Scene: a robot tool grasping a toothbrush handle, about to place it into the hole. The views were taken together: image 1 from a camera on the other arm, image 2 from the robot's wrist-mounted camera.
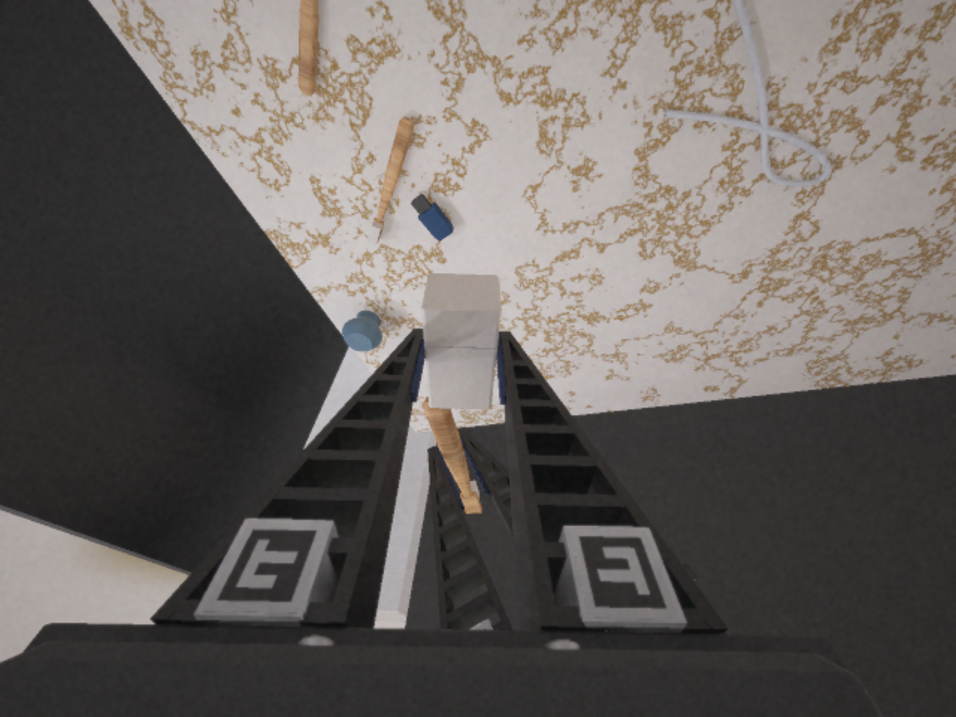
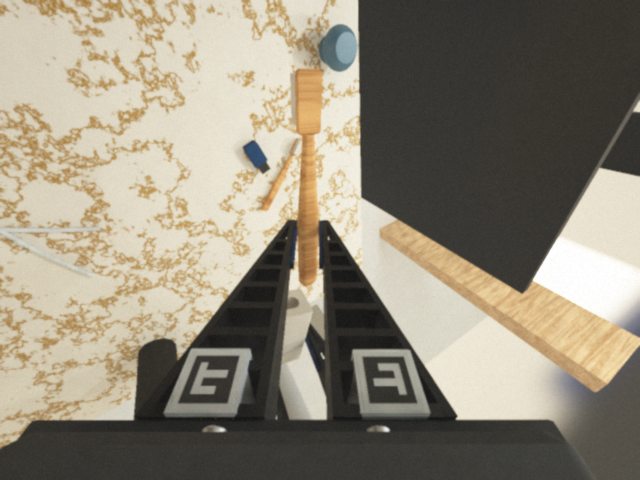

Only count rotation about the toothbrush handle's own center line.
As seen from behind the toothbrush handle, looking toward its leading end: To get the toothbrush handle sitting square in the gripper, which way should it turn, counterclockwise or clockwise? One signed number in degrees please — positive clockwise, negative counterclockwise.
24
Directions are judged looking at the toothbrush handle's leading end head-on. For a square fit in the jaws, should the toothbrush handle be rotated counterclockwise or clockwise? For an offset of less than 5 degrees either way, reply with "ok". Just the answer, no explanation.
Counterclockwise
